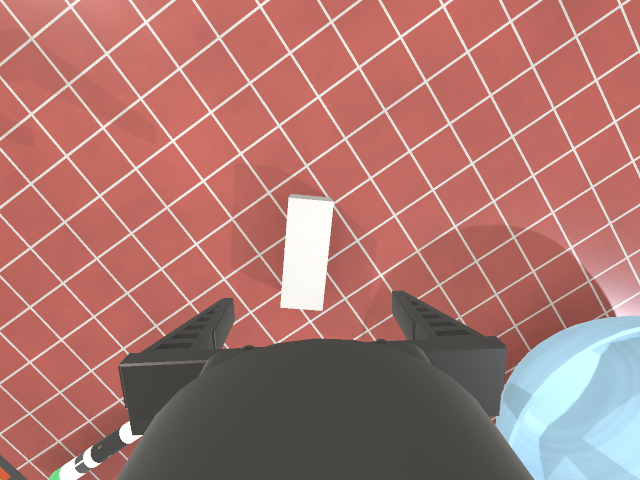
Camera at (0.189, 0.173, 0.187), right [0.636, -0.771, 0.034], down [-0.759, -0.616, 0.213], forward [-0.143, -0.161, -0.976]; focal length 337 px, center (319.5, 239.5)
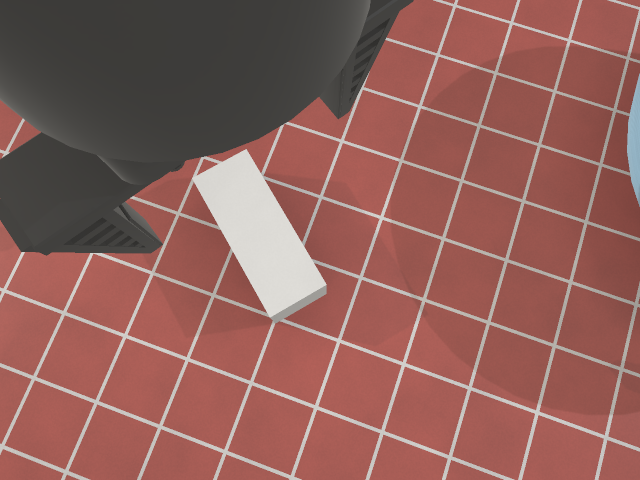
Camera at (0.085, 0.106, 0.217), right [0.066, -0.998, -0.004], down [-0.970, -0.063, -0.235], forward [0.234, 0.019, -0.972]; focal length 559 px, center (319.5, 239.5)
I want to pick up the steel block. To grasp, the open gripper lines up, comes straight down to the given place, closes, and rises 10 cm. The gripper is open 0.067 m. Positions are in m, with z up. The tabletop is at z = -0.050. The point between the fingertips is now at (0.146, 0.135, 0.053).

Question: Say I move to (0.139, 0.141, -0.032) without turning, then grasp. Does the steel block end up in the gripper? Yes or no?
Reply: Yes

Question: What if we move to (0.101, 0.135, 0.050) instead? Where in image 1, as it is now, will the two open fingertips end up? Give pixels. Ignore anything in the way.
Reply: (175, 380) and (324, 372)

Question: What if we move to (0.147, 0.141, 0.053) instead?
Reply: (223, 298) and (382, 291)

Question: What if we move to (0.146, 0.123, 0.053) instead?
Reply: (257, 325) and (412, 318)

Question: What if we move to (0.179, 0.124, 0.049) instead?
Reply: (302, 264) and (458, 257)

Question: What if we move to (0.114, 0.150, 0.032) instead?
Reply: (179, 322) and (316, 316)

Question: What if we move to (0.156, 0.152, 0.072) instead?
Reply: (199, 282) and (387, 274)

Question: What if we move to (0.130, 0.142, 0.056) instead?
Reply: (194, 329) and (354, 322)

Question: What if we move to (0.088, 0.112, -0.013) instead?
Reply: (231, 353) and (334, 348)
